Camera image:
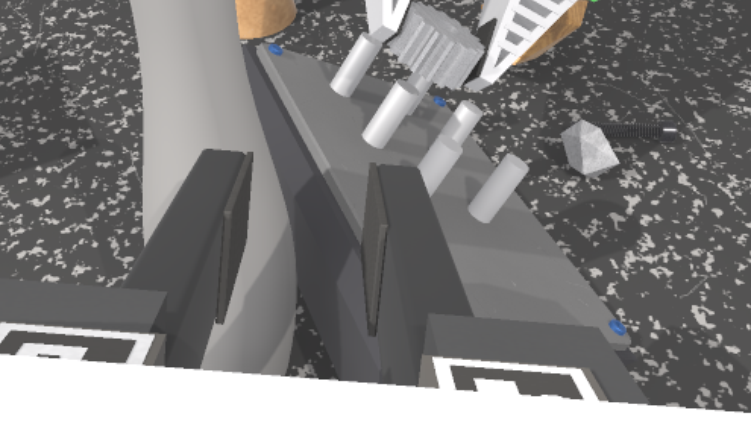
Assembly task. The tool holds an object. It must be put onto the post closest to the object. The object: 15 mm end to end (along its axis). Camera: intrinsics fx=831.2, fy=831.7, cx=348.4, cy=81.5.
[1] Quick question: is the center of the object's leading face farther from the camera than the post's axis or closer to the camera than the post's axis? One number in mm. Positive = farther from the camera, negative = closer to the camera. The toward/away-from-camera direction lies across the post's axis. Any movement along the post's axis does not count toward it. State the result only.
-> 0.1

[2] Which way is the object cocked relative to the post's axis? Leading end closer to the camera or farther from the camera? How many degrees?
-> 0°
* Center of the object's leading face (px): [423, 63]
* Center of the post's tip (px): [408, 87]
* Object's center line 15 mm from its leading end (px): [447, 26]
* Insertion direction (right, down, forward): [-0.50, 0.79, 0.35]
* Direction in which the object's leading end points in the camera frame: [-0.50, 0.79, 0.35]
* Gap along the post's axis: 9.9 mm
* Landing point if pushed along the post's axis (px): [407, 86]
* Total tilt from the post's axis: 0°
